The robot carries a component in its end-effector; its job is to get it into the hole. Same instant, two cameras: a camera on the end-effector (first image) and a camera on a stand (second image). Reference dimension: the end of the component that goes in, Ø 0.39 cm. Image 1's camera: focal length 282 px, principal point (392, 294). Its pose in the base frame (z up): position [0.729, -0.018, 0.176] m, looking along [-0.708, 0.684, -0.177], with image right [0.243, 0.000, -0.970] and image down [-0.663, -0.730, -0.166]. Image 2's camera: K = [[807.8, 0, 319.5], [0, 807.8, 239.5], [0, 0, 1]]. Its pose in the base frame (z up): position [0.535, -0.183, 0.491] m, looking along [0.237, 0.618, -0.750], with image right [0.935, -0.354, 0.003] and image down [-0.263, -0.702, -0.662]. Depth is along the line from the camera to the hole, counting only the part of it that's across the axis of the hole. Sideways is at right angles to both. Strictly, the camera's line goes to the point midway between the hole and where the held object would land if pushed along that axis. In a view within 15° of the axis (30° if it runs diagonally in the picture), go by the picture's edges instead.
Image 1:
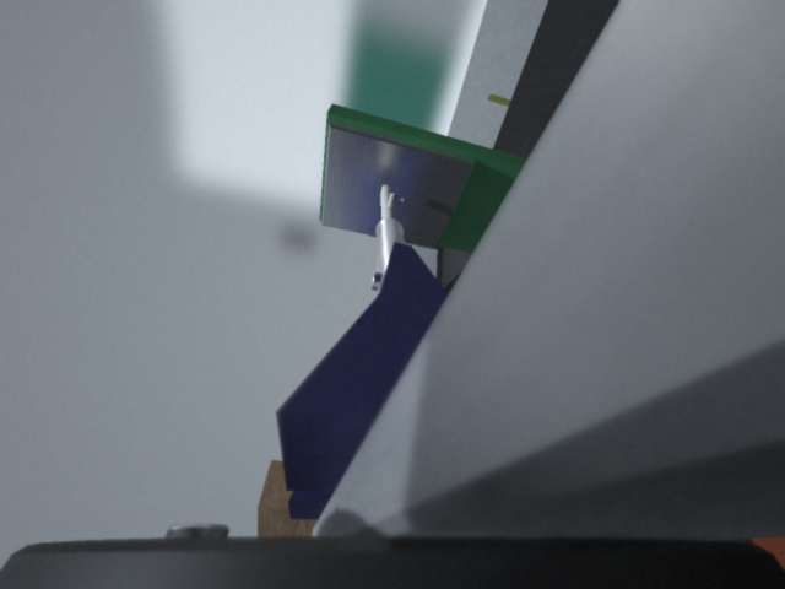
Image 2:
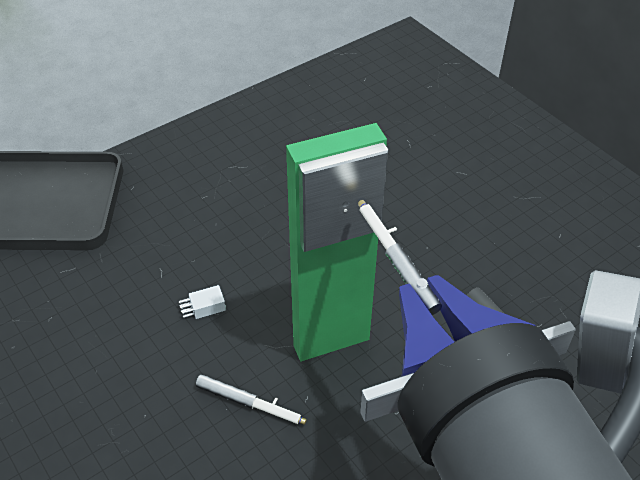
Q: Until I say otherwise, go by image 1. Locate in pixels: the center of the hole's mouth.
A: (392, 197)
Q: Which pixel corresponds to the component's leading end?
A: (385, 188)
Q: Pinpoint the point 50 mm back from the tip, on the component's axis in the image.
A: (390, 249)
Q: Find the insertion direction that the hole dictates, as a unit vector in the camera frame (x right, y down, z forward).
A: [0.00, -0.73, 0.68]
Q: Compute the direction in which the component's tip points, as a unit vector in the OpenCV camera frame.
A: [-0.05, -0.68, 0.74]
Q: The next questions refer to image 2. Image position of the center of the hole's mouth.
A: (345, 204)
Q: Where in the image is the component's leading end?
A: (360, 202)
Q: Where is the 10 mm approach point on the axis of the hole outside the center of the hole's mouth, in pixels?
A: (352, 216)
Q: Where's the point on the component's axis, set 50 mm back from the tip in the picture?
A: (404, 266)
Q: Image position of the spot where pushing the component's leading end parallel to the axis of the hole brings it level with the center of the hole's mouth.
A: (356, 195)
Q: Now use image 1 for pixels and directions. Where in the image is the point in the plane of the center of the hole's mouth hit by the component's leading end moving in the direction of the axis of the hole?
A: (385, 182)
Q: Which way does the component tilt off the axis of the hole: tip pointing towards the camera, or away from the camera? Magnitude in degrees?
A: away, 4°
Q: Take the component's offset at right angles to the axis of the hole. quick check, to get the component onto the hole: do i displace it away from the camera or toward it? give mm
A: away from the camera, 7.6 mm
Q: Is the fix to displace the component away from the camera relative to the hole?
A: Yes
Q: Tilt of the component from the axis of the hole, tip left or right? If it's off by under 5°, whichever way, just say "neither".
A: neither
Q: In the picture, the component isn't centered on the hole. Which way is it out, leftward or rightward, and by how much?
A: Leftward, 3.4 mm
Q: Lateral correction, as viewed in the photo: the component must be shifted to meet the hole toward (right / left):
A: Right
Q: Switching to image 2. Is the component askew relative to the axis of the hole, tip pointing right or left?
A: left
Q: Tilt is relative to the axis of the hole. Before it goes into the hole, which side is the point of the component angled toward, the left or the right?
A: It's angled toward the left.
